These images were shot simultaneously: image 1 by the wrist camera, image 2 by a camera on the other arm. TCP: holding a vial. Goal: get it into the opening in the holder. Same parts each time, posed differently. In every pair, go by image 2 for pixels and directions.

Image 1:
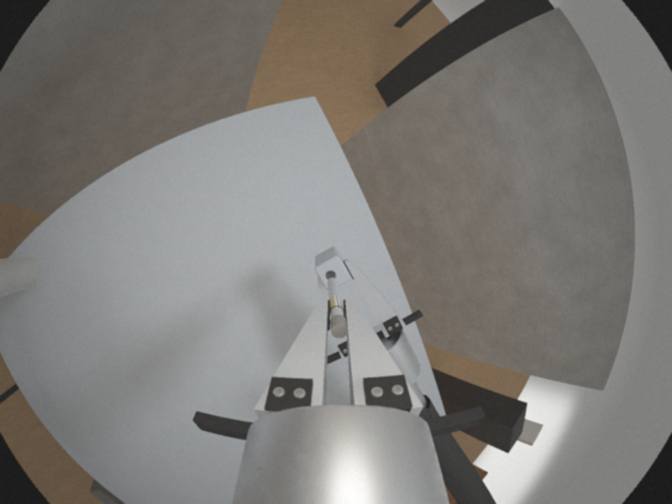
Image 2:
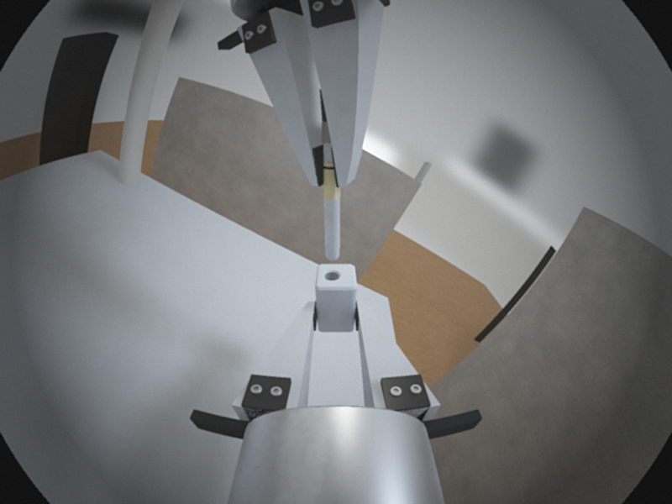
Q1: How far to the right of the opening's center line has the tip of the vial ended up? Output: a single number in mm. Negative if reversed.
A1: +1
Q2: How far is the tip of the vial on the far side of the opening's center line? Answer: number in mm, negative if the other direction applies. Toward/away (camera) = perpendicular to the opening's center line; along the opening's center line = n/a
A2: 0
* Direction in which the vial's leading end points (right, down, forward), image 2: [0.00, 0.87, 0.50]

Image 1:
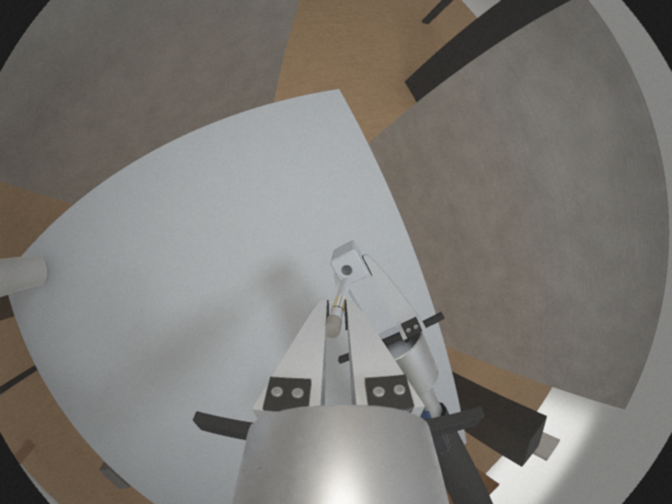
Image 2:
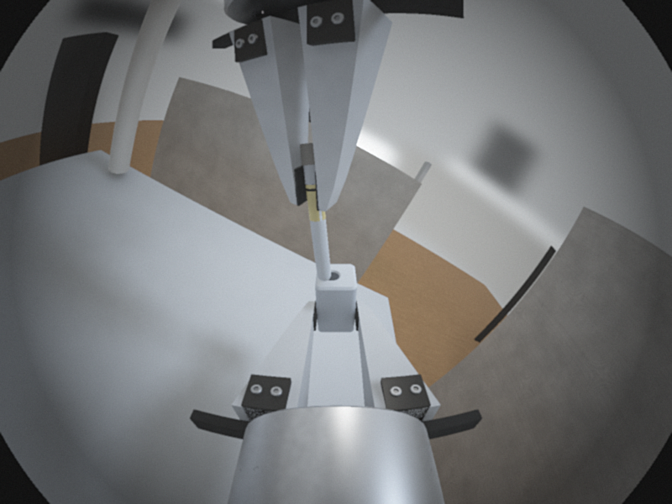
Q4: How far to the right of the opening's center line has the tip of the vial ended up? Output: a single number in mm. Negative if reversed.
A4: -4
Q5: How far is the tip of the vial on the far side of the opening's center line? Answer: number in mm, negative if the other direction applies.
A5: -7
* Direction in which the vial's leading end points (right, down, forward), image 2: [0.08, 0.89, 0.46]

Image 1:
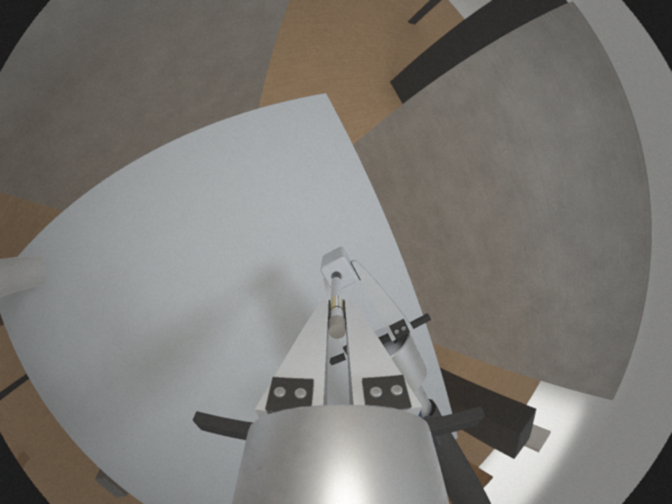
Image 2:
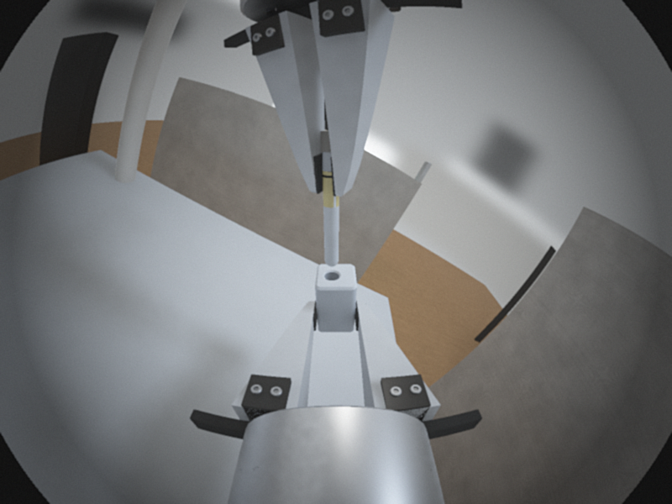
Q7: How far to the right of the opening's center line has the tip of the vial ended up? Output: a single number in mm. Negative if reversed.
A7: 0
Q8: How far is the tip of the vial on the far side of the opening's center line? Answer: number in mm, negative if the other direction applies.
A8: 0
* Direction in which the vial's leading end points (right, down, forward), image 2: [0.00, 0.87, 0.50]

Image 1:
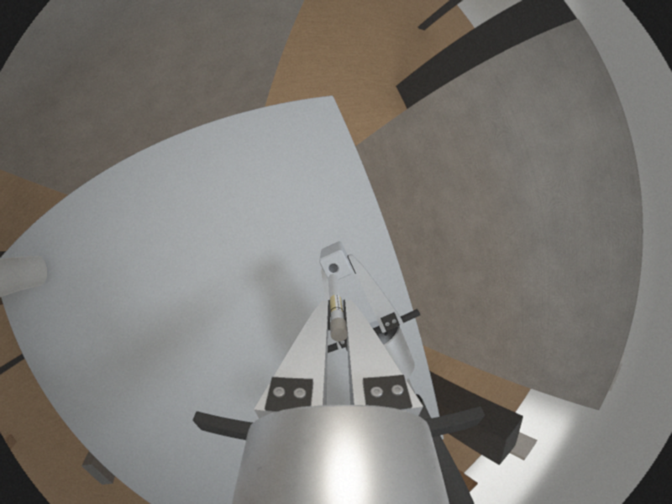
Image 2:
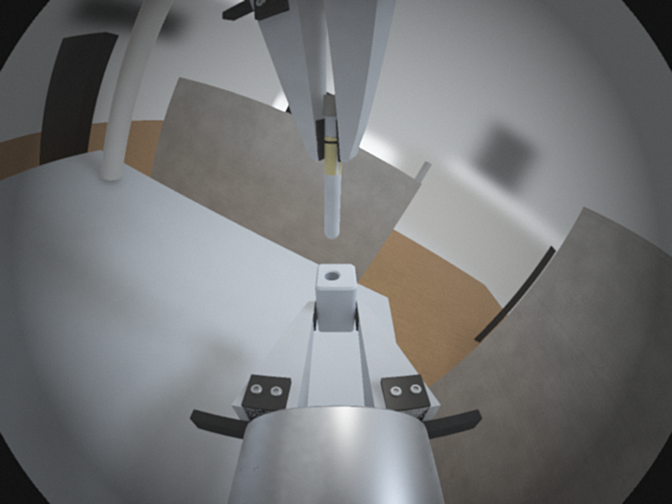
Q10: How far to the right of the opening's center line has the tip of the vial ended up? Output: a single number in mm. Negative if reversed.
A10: 0
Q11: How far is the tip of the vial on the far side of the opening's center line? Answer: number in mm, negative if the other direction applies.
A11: +2
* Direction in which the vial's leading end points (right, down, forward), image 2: [-0.02, 0.82, 0.58]

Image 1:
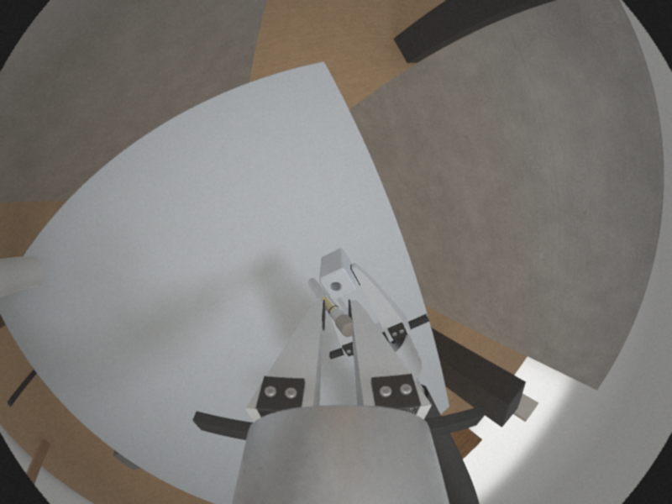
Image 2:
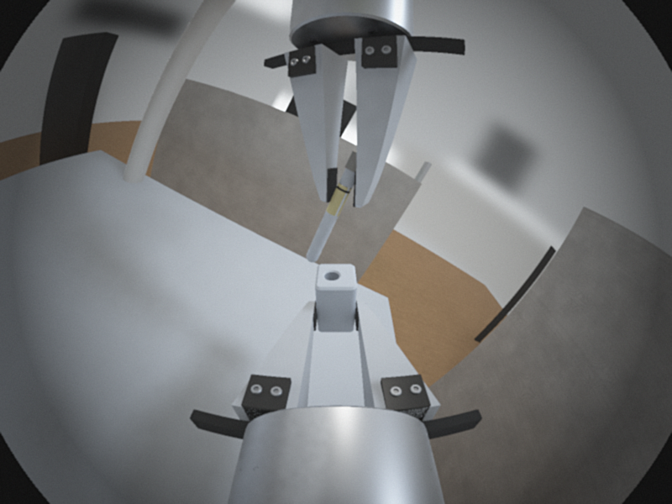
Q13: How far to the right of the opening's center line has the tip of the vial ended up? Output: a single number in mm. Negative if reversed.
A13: -14
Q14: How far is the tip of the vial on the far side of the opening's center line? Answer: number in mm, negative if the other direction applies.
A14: +17
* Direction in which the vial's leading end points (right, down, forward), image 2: [-0.40, 0.78, 0.47]
